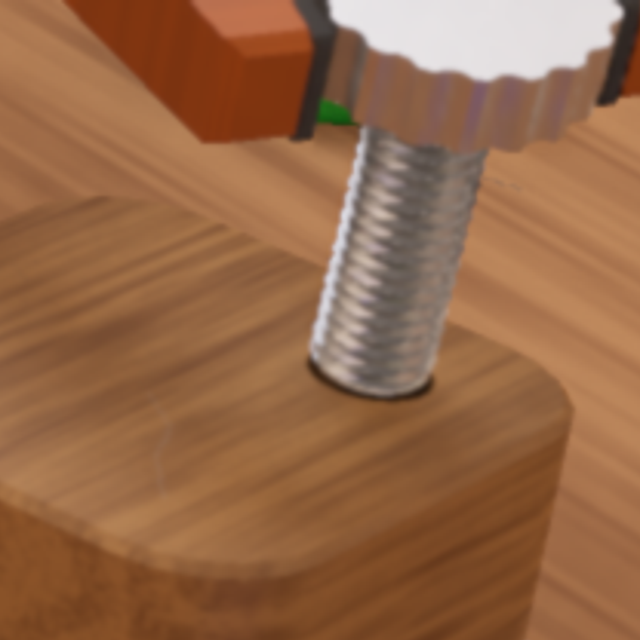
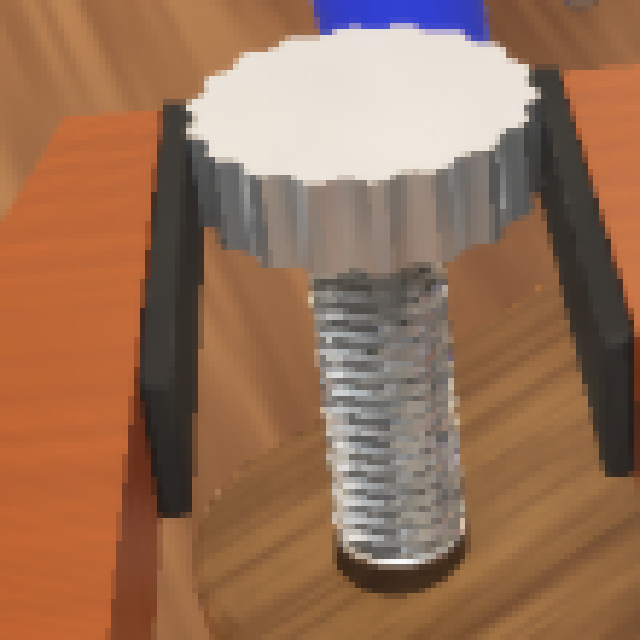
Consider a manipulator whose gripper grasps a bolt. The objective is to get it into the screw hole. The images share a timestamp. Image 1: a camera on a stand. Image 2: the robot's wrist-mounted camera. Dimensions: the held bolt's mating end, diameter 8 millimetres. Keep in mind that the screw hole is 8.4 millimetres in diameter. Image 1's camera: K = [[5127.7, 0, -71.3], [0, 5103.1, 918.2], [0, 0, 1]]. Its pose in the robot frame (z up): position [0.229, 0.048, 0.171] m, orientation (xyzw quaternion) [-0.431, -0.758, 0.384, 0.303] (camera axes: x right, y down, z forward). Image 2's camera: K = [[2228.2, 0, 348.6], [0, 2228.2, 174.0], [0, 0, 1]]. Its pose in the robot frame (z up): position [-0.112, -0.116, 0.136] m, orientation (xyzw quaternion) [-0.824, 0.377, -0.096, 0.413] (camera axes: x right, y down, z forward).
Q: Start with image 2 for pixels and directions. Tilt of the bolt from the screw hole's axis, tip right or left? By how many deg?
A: 6° left
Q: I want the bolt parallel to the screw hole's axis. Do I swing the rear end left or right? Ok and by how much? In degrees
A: 6° left
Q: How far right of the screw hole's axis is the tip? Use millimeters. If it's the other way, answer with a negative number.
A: 0.1
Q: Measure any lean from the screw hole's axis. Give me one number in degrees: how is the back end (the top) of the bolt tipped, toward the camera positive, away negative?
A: -12°
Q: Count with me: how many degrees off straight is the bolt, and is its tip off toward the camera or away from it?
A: 12 degrees, toward the camera.
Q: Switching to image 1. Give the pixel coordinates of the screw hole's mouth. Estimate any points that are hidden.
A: (370, 372)
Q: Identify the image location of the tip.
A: (371, 360)
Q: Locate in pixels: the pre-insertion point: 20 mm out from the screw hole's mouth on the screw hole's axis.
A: (426, 84)
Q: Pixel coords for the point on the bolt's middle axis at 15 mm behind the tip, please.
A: (417, 172)
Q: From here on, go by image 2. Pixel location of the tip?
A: (401, 530)
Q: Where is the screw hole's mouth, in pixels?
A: (401, 541)
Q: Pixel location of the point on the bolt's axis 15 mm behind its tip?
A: (381, 319)
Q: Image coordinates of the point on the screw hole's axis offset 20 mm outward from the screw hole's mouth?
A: (350, 305)
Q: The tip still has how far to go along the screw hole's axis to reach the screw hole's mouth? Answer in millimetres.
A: 0.9 mm
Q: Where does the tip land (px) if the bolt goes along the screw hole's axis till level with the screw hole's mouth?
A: (403, 540)
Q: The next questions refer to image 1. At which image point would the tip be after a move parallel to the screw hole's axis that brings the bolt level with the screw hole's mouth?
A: (369, 372)
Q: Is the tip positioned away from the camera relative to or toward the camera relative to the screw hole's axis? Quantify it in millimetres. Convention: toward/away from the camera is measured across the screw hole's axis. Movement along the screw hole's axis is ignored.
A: 0.1 mm toward
